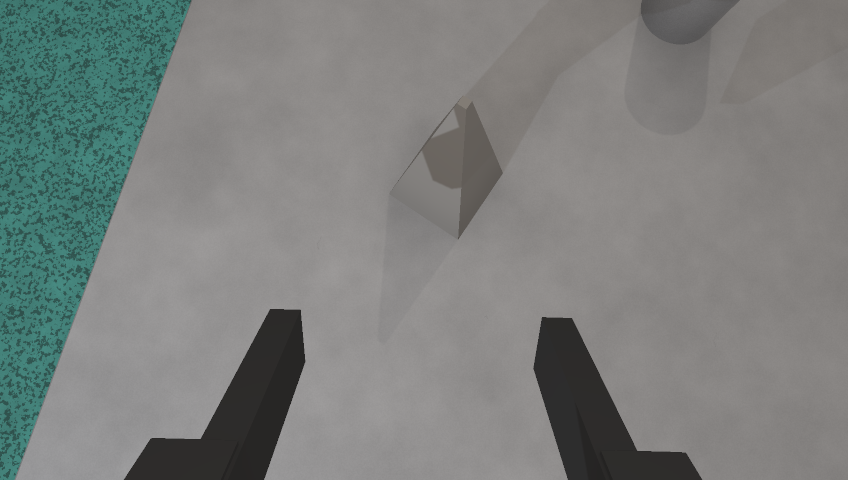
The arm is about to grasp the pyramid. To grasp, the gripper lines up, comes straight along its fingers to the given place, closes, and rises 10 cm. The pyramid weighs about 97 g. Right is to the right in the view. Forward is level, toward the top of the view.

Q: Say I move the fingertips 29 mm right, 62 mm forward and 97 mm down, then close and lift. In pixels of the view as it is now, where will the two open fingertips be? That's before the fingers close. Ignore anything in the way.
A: [395, 222] and [539, 227]

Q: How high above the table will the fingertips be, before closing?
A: 12 mm

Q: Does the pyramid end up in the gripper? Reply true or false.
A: false

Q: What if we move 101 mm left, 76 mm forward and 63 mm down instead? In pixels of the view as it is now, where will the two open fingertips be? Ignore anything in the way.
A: [141, 181] and [306, 187]

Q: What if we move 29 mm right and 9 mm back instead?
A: [383, 361] and [617, 368]

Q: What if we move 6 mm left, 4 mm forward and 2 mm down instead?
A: [289, 325] and [519, 332]

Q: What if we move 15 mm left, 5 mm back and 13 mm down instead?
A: [271, 346] and [490, 352]

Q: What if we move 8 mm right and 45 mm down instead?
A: [345, 332] and [530, 337]

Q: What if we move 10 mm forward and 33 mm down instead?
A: [322, 310] and [516, 316]
